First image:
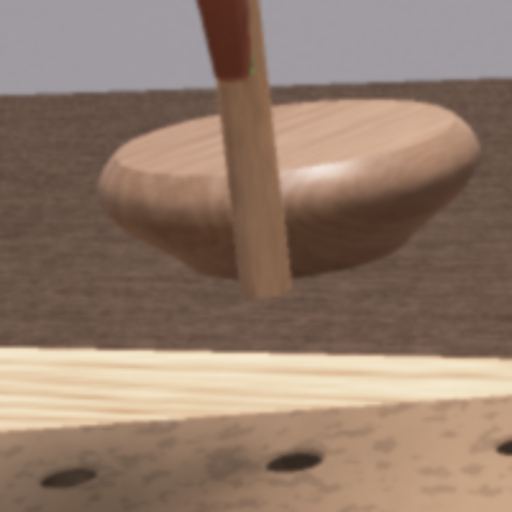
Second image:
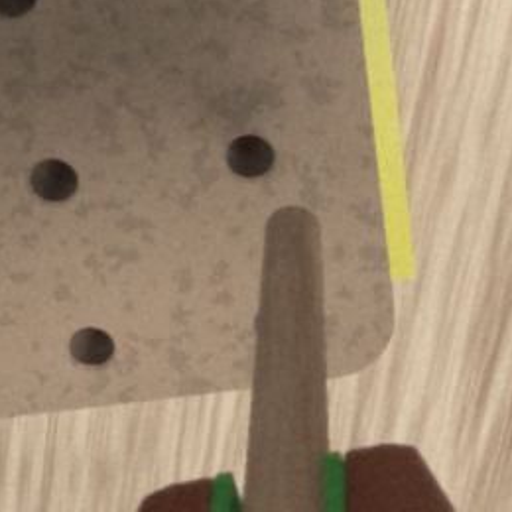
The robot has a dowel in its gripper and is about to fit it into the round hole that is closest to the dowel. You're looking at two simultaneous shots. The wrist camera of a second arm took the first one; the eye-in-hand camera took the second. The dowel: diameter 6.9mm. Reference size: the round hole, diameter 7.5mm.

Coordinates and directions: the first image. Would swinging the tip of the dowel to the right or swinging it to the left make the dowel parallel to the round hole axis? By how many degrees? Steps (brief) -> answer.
Tip at (266, 290)
20 mm back along its center line: (249, 146)
If it were straight, that would be at (249, 146)
The difference has a component of 0.2 px to the right
At about 7.53 px/mm, that's 0.2 / 7.53 = 0.0 mm
Its back end leans asin(0.0 / 20) = 0° that way
Answer: 0°
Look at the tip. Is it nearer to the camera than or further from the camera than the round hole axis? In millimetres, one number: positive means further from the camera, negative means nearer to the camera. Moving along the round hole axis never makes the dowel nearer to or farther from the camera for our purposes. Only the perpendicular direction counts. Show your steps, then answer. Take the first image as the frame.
The first image: tip at (266, 290), round hole at (293, 460)
The second image: tip at (293, 230), round hole at (249, 158)
Let g be the gap along the axis, d the offset away from the first image's camera, and s the offset to the right in the first image
s ≈ -1.0 mm
In the first image it looks 22.7 mm out along the axis: 0.94 g + 0.35 d = 22.7
In the second image it looks 6.2 mm across the axis (right is positive): 0.92 d + 0.4 s = 6.2
Solving: g = 21.5 mm, d = 7.2 mm
Answer: 7.2
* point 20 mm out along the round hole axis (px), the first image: (277, 315)
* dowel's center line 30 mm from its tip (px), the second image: (287, 475)
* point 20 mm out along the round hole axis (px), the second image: (240, 245)
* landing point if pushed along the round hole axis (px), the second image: (291, 139)
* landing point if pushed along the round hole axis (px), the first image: (283, 442)
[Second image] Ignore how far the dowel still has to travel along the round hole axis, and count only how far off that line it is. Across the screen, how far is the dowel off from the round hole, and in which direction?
6.4 mm to the right
